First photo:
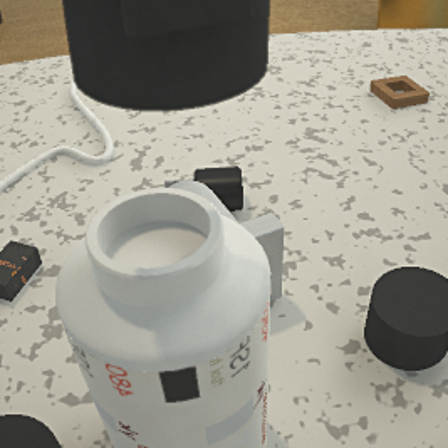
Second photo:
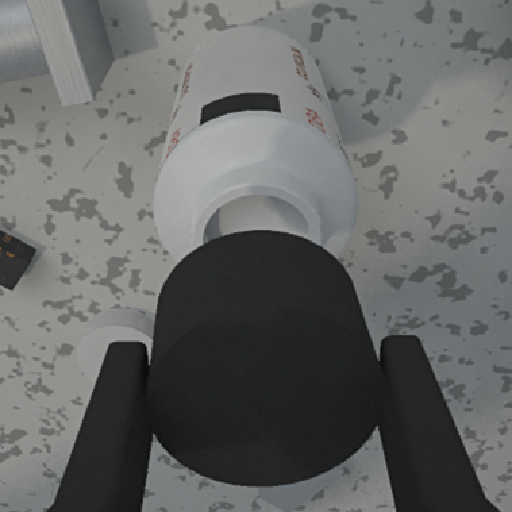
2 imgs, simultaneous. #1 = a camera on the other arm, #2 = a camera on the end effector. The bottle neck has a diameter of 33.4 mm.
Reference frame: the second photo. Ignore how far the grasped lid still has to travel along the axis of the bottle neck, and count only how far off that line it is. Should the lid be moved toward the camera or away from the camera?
away from the camera
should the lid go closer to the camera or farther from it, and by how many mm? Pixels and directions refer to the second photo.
farther from the camera, 8 mm
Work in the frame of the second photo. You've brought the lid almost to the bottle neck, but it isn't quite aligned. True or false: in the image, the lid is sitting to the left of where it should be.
True
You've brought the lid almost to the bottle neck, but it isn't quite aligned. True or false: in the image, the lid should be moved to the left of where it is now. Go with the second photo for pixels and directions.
False
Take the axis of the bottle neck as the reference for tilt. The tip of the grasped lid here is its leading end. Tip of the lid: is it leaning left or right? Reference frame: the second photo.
Left.
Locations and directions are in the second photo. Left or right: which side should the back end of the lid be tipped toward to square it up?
Left
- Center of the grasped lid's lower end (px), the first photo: [170, 64]
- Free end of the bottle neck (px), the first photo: [153, 227]
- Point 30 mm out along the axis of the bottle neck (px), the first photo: [136, 115]
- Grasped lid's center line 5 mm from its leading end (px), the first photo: [168, 41]
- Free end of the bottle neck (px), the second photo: [257, 242]
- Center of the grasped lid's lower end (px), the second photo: [257, 316]
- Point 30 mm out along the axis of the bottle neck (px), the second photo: [260, 318]
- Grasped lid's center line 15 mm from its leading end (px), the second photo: [262, 369]
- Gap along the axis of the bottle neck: 40 mm
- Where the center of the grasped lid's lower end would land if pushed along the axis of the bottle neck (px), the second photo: [253, 214]
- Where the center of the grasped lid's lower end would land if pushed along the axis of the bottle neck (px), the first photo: [185, 218]
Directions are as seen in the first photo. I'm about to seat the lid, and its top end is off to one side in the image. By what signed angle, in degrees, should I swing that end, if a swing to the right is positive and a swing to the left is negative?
-1.5°
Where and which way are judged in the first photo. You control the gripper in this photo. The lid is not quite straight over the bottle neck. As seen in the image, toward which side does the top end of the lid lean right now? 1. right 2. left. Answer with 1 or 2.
1
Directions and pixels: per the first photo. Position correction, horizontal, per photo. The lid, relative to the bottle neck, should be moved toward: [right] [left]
Left
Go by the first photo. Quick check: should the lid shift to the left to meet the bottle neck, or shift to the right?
It should shift to the left.
